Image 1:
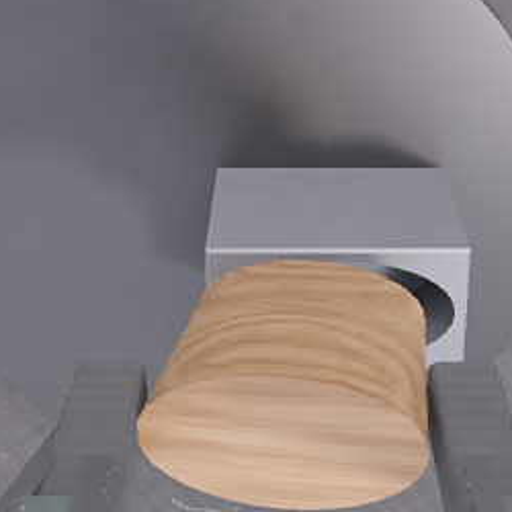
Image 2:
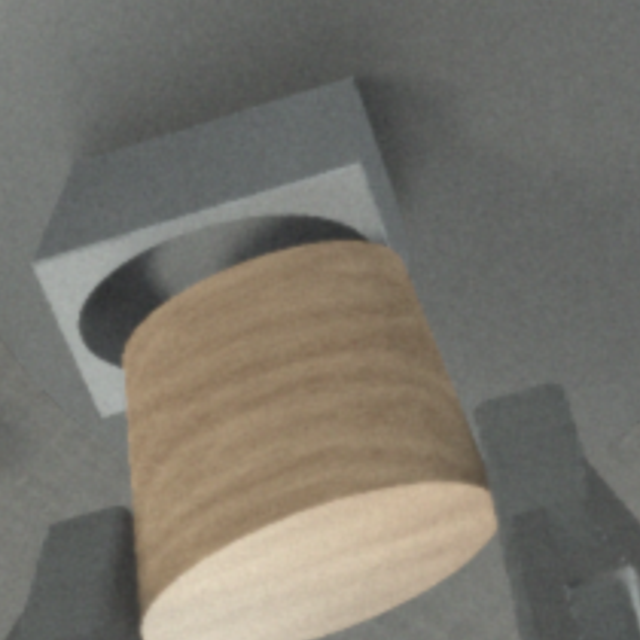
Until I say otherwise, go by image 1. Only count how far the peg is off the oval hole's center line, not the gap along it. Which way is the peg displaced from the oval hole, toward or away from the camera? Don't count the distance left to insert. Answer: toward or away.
toward

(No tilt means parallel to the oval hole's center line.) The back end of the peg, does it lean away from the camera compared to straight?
No

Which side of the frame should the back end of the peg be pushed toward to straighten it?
Right

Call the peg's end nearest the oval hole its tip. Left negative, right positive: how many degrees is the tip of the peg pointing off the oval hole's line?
7°

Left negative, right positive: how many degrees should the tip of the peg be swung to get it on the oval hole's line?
-7°

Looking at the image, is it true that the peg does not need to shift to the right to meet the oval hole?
No

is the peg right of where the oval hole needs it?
no
